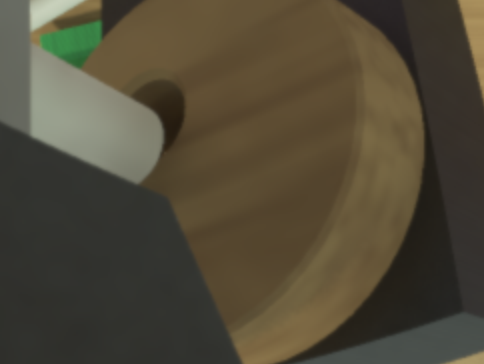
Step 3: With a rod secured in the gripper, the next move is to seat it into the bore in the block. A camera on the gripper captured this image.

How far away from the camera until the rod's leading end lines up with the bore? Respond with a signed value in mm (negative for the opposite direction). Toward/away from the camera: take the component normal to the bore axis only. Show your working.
Tip at (130, 149), bore at (143, 118)
Gap along the axis ≈ 3.0 mm
Pushed straight in, it lands at (146, 157)
Its miss has a component of 20.0 px closer to the camera
Scale that way ≈ 5.32 px/mm
Offset = 20.0 / 5.32 = 3.8 mm
So: 3.8

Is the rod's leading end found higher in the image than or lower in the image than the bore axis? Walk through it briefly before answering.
Tip at (130, 149), bore at (143, 118)
Gap along the axis ≈ 3.0 mm
Pushed straight in, it lands at (146, 157)
Its miss has a component of 33.7 px down in the image
Scale that way ≈ 7.85 px/mm
Offset = 33.7 / 7.85 = 4.3 mm
So: Lower
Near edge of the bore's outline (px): (172, 131)
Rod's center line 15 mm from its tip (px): (46, 107)
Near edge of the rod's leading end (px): (155, 162)
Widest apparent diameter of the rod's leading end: 78 px
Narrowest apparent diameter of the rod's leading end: 56 px
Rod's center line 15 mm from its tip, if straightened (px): (40, 106)
